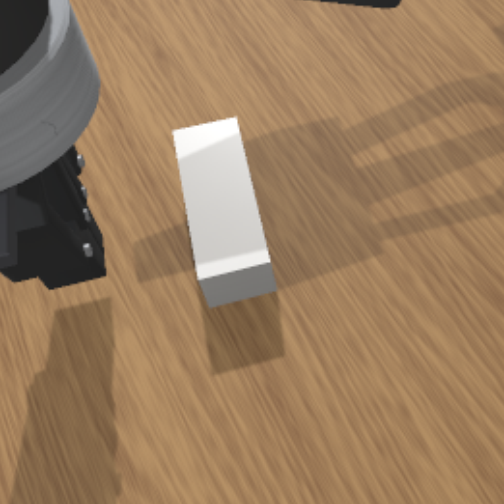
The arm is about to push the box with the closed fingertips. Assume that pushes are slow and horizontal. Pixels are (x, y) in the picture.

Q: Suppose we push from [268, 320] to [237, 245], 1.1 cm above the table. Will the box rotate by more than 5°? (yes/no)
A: no
